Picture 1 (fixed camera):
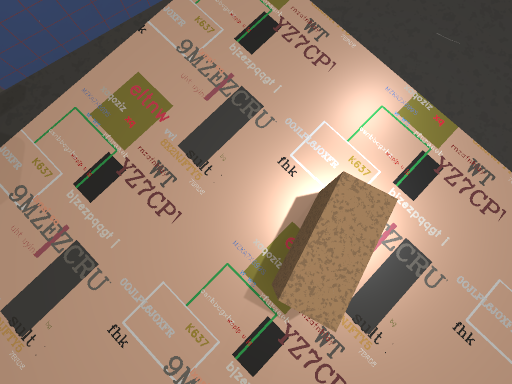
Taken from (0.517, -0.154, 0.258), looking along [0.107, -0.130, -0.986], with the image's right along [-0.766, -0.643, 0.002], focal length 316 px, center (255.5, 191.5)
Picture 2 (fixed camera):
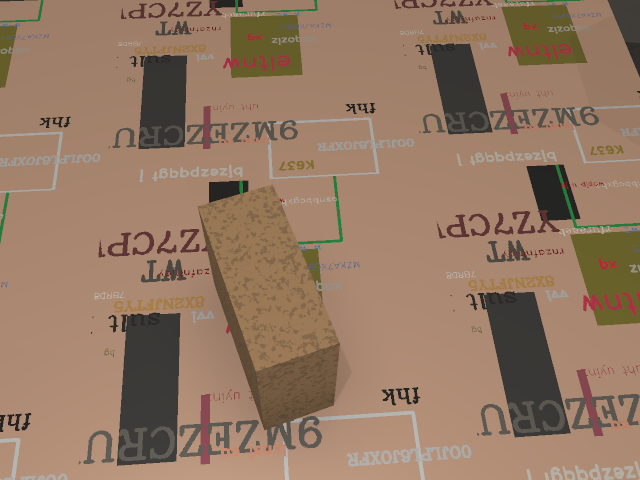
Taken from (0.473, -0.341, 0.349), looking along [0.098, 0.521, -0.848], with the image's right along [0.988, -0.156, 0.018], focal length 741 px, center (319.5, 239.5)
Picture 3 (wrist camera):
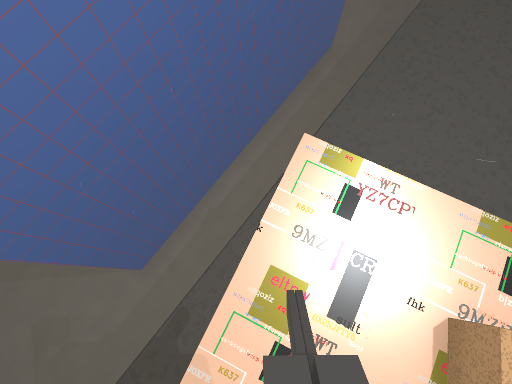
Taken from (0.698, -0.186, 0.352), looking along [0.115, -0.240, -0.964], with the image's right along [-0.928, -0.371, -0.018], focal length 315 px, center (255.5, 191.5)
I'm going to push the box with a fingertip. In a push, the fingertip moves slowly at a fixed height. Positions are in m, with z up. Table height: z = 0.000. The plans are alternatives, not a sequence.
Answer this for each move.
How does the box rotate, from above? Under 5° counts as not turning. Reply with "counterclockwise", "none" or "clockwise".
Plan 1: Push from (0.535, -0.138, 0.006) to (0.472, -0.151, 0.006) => counterclockwise
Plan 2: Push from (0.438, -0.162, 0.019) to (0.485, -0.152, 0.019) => clockwise
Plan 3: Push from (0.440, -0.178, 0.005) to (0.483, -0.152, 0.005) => clockwise
